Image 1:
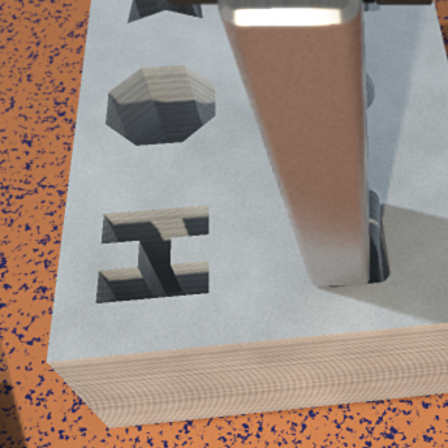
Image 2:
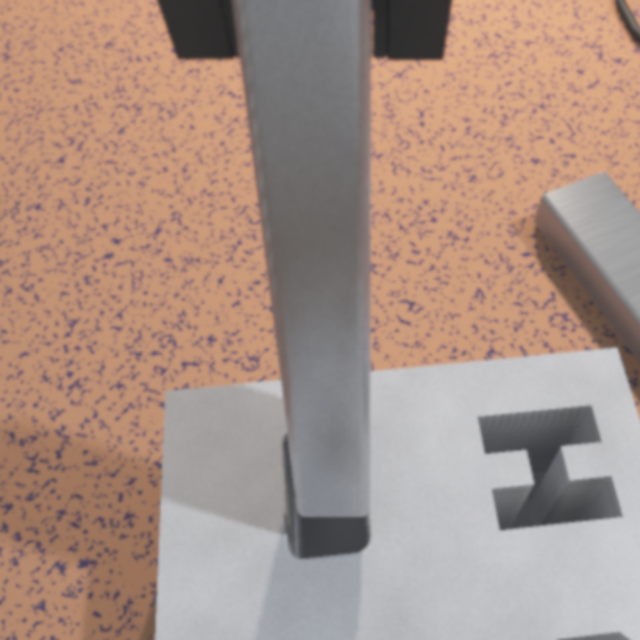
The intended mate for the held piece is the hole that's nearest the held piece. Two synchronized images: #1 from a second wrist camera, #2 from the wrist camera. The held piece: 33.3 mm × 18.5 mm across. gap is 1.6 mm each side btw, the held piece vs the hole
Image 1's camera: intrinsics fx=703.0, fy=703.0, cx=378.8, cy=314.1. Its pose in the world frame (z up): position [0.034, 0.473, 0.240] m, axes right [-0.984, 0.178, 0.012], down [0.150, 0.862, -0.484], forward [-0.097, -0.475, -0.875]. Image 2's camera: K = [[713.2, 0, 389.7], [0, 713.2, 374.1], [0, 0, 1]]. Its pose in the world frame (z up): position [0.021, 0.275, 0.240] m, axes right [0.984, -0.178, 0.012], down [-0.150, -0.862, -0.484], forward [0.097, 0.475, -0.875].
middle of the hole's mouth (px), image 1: (350, 235)
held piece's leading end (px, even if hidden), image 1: (339, 234)
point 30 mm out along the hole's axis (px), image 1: (348, 172)
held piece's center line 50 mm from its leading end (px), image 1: (328, 163)
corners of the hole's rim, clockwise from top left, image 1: (312, 192), (377, 187), (391, 280), (321, 286)
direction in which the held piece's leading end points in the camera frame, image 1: [0.00, 0.23, 0.97]
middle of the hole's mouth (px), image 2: (324, 488)
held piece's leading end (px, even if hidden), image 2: (336, 465)
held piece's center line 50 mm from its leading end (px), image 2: (328, 325)
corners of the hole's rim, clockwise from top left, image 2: (281, 431), (358, 423), (371, 550), (287, 560)
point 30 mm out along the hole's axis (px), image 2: (316, 444)
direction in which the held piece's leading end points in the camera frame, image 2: [-0.02, 0.70, 0.71]
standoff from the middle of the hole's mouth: 6.0 mm
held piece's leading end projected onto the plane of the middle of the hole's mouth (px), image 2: (337, 474)
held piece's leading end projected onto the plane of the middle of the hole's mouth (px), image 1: (340, 245)
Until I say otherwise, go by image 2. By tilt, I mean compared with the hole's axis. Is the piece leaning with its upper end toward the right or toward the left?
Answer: Its upper end is leaning toward the right.
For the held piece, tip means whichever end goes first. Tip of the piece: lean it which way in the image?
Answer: Right
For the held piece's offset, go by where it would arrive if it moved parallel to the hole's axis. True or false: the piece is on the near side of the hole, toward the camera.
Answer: False
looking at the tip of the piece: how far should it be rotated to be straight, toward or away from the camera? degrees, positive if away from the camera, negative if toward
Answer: +15°
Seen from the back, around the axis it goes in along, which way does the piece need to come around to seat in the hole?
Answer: Counterclockwise
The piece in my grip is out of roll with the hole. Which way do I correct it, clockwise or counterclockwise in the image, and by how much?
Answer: Counterclockwise, by 6°.
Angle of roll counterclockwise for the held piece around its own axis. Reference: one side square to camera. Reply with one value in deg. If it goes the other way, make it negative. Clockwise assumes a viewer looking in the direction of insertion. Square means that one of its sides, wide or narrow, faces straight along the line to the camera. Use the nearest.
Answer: -5
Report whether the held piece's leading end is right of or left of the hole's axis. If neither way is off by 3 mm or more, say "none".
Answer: right
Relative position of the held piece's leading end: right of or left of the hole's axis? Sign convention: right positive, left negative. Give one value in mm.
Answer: 4.0
